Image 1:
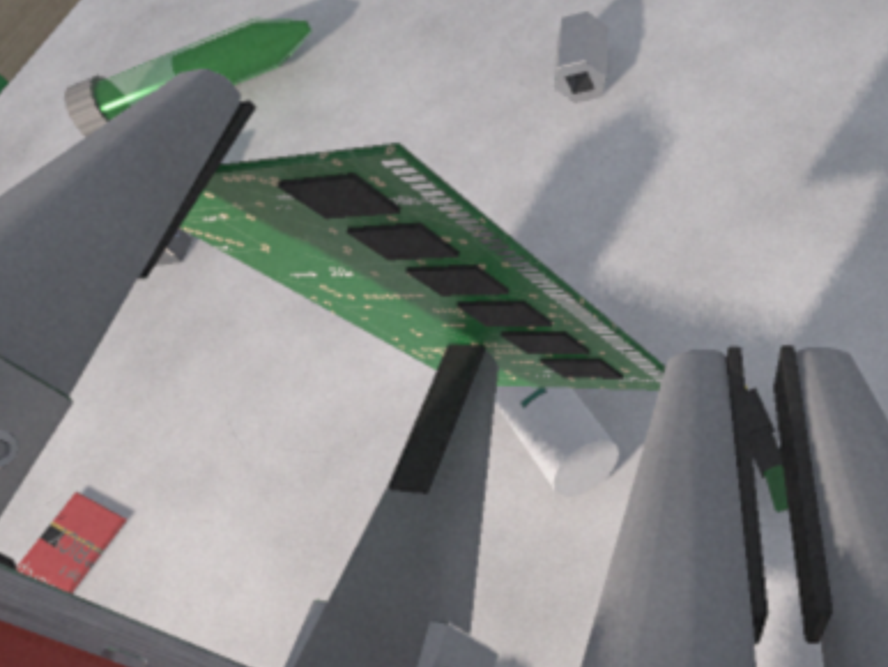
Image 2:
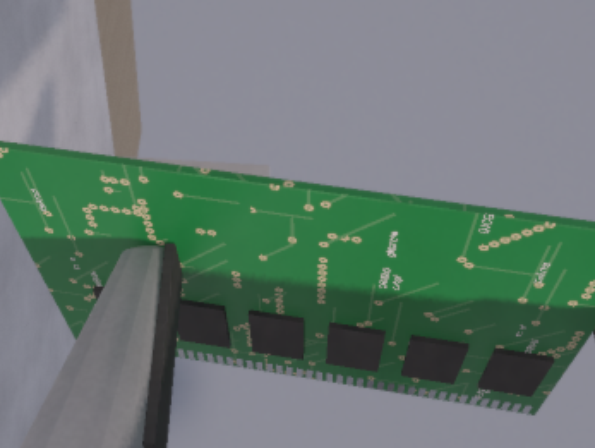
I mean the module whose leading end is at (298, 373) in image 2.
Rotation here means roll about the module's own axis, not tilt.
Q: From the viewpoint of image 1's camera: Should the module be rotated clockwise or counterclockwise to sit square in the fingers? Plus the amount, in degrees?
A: 11° clockwise
